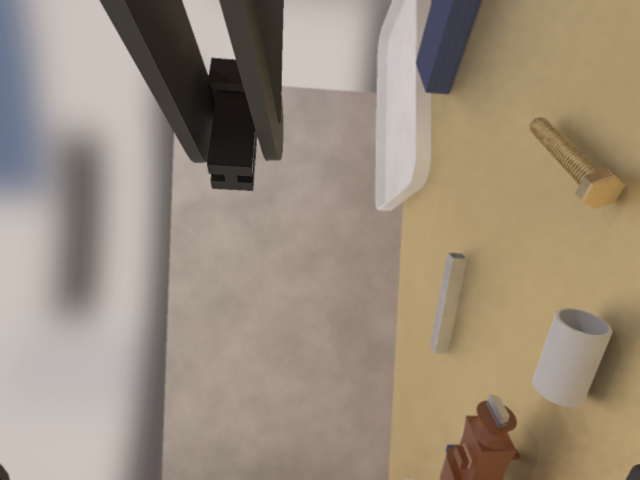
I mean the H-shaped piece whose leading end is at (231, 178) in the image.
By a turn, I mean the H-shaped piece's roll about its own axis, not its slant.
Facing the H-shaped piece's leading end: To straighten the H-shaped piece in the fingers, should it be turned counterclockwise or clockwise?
Counterclockwise

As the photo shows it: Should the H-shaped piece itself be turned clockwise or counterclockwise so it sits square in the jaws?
Counterclockwise

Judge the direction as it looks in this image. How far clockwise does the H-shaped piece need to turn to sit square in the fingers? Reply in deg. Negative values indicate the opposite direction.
-9
